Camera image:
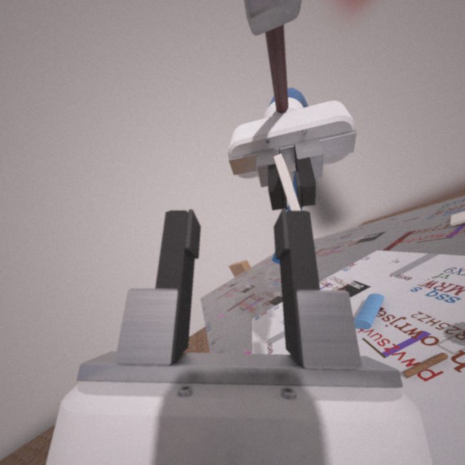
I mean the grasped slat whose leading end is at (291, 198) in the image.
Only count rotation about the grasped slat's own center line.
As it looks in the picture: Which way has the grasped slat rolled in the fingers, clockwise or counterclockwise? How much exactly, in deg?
Counterclockwise, 11.6 deg
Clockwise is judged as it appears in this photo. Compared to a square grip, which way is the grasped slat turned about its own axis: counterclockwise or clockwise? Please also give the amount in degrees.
Counterclockwise, 11.6 deg
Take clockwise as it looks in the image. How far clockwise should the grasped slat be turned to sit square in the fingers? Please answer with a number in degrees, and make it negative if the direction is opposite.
11.6
